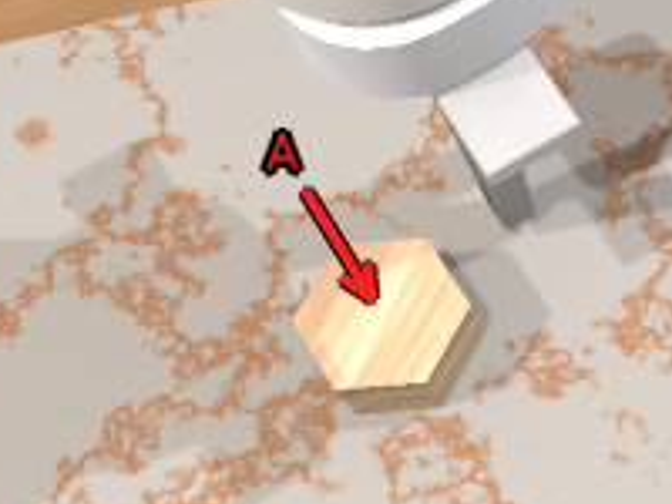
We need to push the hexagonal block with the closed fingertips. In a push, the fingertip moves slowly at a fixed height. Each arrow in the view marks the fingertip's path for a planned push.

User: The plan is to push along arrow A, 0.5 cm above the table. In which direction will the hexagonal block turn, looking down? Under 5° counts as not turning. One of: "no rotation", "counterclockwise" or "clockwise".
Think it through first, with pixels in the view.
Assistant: The push goes from (307, 193) to (370, 296).
In the view, it goes mostly down.
The center of mass is at (391, 326). Projected to the push's height, it's at (396, 335).
The push's line passes through the center of mass.
Pushing down, through the center of mass, slides it with almost no turn.
Answer: no rotation
